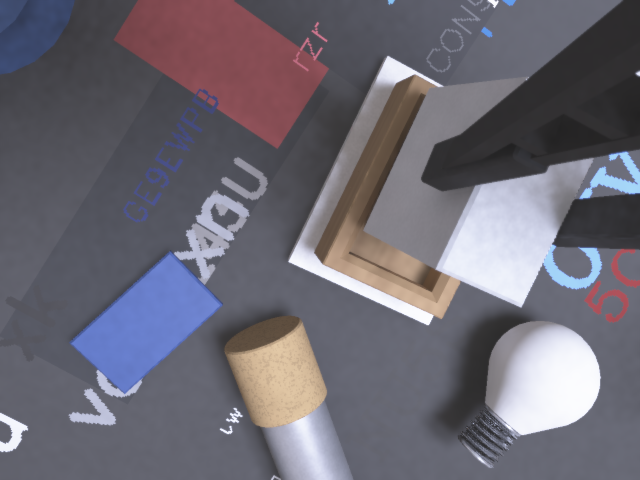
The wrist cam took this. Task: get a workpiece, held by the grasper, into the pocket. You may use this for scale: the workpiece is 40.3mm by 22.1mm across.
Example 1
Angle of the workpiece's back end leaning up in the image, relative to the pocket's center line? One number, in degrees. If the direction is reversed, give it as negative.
-2

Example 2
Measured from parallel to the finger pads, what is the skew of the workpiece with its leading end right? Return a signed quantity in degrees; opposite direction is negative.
-8

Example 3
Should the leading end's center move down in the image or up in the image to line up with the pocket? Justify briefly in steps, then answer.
Leading end at (428, 177), pocket at (429, 201)
Gap along the axis ≈ 2.9 mm
Pushed straight in, it lands at (425, 176)
Its miss has a component of 23.2 px up in the image
Scale that way ≈ 3.7 px/mm
Offset = 23.2 / 3.7 = 6.3 mm
Answer: Down

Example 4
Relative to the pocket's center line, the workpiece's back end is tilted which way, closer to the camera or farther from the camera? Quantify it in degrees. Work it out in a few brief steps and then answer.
If it were straight, the workpiece would be seen about 18° from end-on
It's seen about 27° from end-on
Its back end leans 27 - 18 = 9° farther from the camera, so its leading end points closer to the camera
Answer: 9 degrees farther

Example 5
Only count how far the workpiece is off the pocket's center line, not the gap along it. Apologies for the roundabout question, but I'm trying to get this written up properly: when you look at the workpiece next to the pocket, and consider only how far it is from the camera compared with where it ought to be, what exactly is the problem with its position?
It's too close to the camera

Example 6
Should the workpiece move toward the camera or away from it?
away

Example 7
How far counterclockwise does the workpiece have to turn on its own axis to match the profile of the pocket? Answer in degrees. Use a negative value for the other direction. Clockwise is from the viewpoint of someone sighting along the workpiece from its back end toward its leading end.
-1

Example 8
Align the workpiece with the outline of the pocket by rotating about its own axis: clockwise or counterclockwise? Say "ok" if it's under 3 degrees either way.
ok
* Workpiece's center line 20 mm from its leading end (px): (467, 185)
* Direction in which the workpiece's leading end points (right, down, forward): [-0.27, -0.20, 0.94]
